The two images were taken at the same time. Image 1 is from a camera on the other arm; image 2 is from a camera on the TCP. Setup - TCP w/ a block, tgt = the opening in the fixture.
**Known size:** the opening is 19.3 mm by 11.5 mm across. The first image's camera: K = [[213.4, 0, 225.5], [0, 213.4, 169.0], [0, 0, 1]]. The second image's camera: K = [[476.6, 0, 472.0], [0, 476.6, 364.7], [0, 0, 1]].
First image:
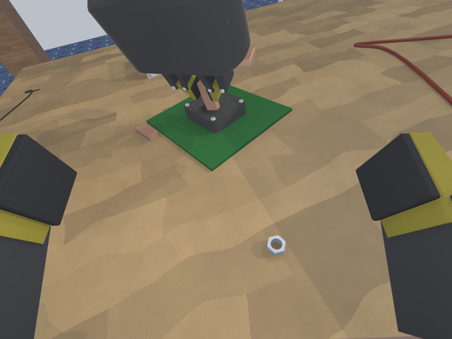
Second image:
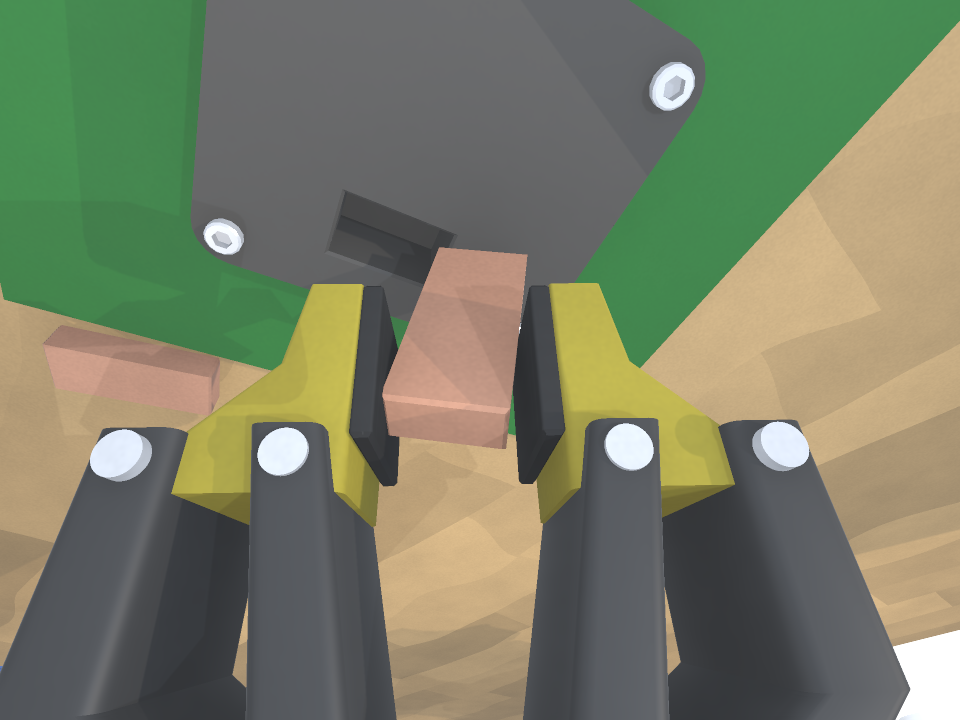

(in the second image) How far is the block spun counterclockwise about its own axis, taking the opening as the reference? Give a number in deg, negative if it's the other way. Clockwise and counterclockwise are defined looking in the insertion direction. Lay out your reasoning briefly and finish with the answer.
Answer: Across its tip, its midline runs from (443, 265) to (522, 272)
Matched to the opening, that would run from (446, 250) to (517, 285)
So it's rolled about 24° counterclockwise
Answer: +24
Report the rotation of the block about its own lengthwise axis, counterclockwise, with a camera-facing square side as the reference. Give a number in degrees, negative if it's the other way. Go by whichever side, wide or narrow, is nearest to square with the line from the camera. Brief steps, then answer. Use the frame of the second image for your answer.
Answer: Across its tip, its midline runs from (443, 265) to (522, 272)
Square to the camera, that would run from (443, 258) to (521, 278)
So it's rolled about 10° counterclockwise
Answer: +10
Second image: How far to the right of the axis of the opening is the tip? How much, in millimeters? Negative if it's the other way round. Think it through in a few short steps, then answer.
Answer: Tip at (482, 268), opening at (390, 244)
Gap along the axis ≈ 3.2 mm
Pushed straight in, it lands at (481, 259)
Its miss has a component of 90.9 px right
Scale that way ≈ 5.63 px/mm
Offset = 90.9 / 5.63 = 16.1 mm
Answer: +16.1
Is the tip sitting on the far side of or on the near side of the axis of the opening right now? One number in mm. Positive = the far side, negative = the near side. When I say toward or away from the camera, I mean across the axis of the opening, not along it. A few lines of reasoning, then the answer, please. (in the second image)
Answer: The second image: tip at (482, 268), opening at (390, 244)
The first image: tip at (213, 108), opening at (204, 108)
Let g be the gap along the axis, d the offset away from the second image's camera, and s the offset to the right in the second image
s ≈ 16.1 mm
In the second image it looks 0.9 mm out along the axis: 0.48 g + 0.86 d - 0.17 s = 0.9
In the first image it looks -3.0 mm out along the axis: 0.87 g - 0.4 d - 0.3 s = -3.0
Solving: g = 3.2 mm, d = 2.4 mm
Answer: +2.4
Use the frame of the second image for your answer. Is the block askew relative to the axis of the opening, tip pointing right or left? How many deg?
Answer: 11° right
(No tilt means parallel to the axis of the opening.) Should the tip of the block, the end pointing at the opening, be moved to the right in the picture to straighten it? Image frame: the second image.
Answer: No
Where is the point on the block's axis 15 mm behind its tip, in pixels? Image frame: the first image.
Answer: (209, 97)
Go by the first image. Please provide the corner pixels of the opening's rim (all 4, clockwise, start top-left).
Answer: (196, 107), (203, 104), (212, 108), (205, 112)
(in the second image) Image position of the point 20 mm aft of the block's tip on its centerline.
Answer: (465, 339)
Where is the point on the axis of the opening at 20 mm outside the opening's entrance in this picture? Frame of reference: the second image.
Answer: (379, 311)
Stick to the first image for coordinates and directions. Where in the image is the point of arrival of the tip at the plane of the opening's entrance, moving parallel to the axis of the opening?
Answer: (214, 110)
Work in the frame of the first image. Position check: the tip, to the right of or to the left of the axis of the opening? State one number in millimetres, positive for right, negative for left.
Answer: +11.8
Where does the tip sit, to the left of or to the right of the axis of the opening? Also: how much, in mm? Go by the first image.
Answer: 11.8 mm right
